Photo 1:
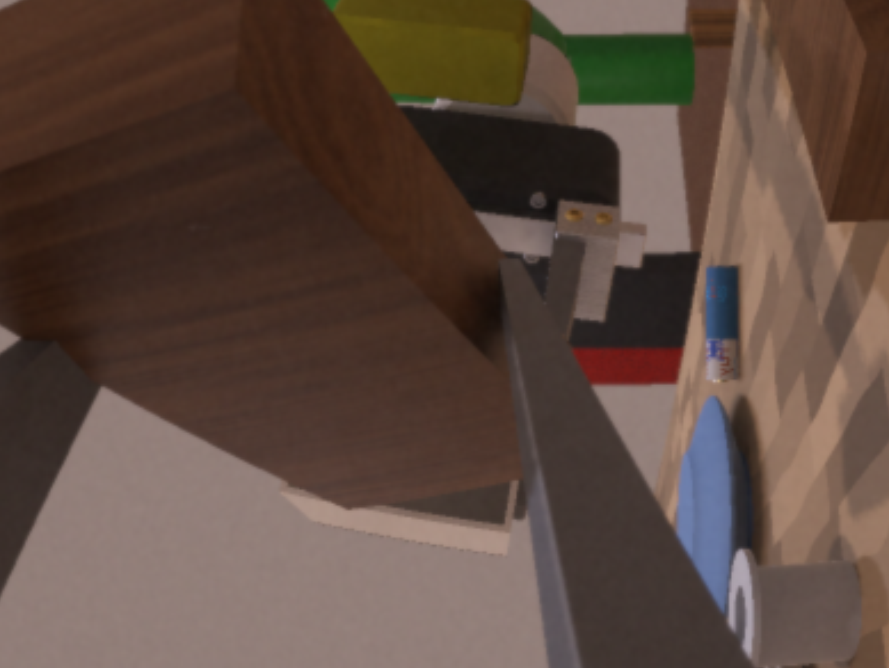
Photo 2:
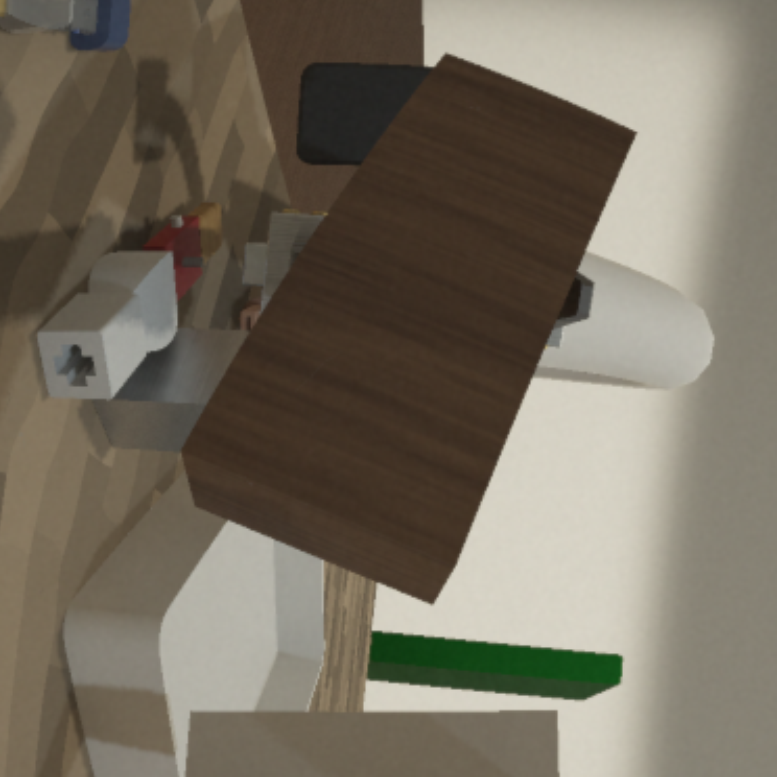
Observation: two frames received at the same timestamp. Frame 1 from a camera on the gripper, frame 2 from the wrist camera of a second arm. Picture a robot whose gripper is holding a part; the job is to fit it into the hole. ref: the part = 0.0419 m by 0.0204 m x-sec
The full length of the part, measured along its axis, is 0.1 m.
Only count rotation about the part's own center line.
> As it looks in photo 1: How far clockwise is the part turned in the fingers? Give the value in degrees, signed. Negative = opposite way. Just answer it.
-2.4
